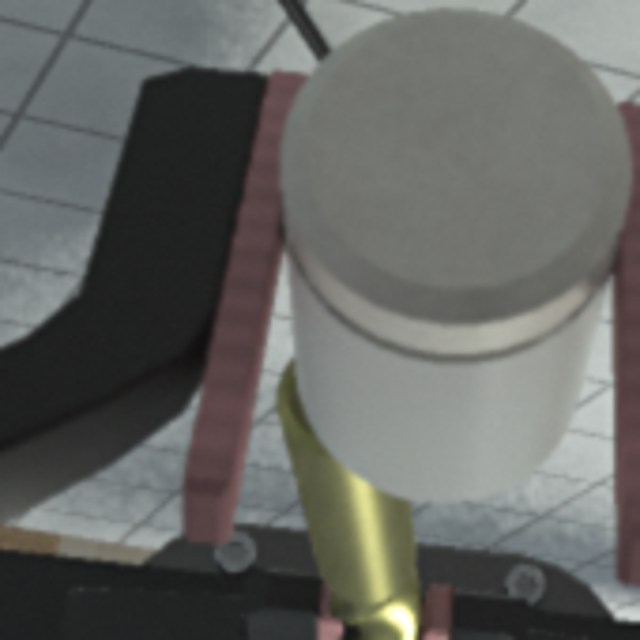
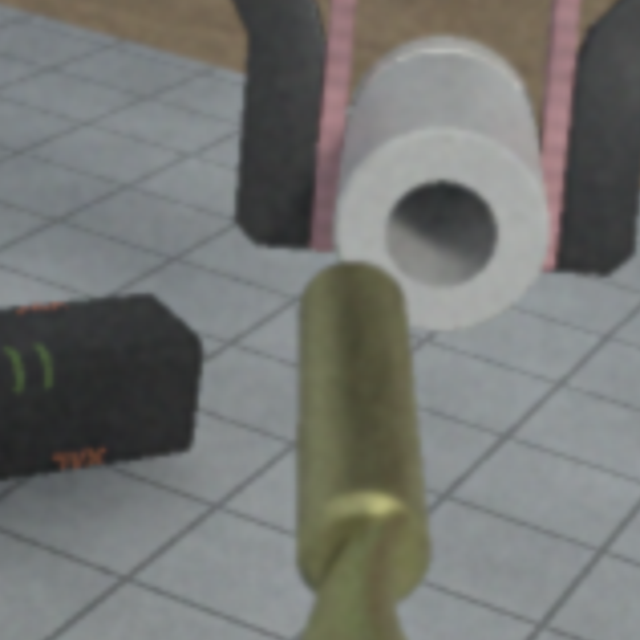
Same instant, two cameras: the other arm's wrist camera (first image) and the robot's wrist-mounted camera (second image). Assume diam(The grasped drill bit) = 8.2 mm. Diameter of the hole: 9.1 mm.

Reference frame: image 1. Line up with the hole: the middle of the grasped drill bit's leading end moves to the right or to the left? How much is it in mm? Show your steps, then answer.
Leading end at x=336, y=392, hole at x=438, y=361
Gap along the axis ≈ 11.8 mm
Pushed straight in, it lands at x=334, y=321
Its miss has a component of 105.5 px to the left
Scale that way ≈ 16.41 px/mm
Offset = 105.5 / 16.41 = 6.4 mm
So: 6.4 mm right
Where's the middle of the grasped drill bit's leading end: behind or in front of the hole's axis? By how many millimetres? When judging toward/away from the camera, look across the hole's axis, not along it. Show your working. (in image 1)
Image 1: leading end at x=336, y=392, hole at x=438, y=361
Image 2: leading end at x=352, y=306, hole at x=441, y=234
Let g be the gap along the axis, d the offset away from image 1's camera, and s the offset to the right in image 1
s ≈ -6.4 mm
In image 1 it looks 2.6 mm out along the axis: 0.37 g - 0.93 d - 0.07 s = 2.6
In image 2 it looks 5.3 mm out along the axis: 0.35 g + 0.92 d + 0.17 s = 5.3
Solving: g = 11.9 mm, d = 2.4 mm
So: 2.4 mm behind
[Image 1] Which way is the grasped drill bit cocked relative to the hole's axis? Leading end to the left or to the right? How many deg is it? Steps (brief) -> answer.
Leading end at x=336, y=392
50 mm back along its center line: x=374, y=597
If it were straight, that would be at x=343, y=600
The difference has a component of 30.9 px to the right
At about 11.43 px/mm, that's 30.9 / 11.43 = 2.7 mm
Its tail end leans asin(2.7 / 50) = 3° that way, so its leading end points to the left
So: 3 degrees left
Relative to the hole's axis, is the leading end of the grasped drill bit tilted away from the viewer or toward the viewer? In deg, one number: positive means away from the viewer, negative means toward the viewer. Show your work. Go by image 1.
Leading end at x=336, y=392
50 mm back along its center line: x=374, y=597
If it were straight, that would be at x=343, y=600
The difference has a component of 3.9 px away from the viewer
At about 11.85 px/mm, that's 3.9 / 11.85 = 0.3 mm
Its tail end leans asin(0.3 / 50) = 0° that way
So: 0
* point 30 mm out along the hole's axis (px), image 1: x=425, y=516
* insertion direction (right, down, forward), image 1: [0.01, -0.59, -0.81]
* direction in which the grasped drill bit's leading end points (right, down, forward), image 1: [-0.04, -0.59, -0.81]
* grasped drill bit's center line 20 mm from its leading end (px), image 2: x=357, y=427
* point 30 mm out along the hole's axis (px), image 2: x=442, y=394
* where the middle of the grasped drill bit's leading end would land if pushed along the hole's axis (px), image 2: x=357, y=249
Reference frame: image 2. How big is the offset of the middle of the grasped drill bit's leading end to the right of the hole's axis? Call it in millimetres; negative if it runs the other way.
-6.7
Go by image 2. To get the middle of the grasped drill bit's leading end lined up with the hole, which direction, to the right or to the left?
right
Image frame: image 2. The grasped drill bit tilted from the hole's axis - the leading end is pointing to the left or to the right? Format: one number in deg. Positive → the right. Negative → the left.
-3
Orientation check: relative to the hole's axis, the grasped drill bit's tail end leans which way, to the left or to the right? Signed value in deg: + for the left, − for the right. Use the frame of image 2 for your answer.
-3
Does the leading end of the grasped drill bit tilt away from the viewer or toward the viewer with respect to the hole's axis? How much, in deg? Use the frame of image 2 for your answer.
1 degree toward
